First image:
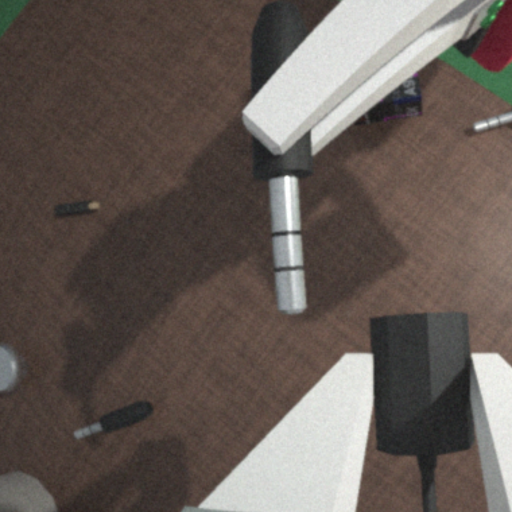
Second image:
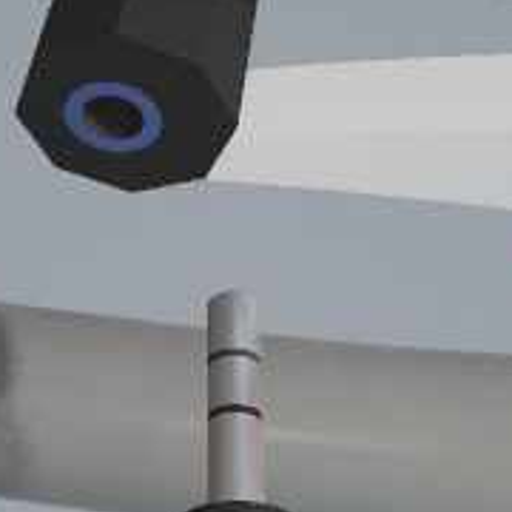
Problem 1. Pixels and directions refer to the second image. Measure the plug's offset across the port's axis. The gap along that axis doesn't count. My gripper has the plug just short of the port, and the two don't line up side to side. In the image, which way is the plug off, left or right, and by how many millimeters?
Right, 17.2 mm
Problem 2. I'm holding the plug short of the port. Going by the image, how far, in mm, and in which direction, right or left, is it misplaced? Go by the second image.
17.2 mm, right
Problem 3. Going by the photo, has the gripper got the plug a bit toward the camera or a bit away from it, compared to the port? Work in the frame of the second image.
A bit away from the camera, 27.1 mm.
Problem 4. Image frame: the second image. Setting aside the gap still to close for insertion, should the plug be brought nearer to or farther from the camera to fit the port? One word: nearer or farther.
nearer
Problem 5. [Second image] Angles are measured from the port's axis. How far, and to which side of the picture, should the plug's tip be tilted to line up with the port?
7.5° to the right
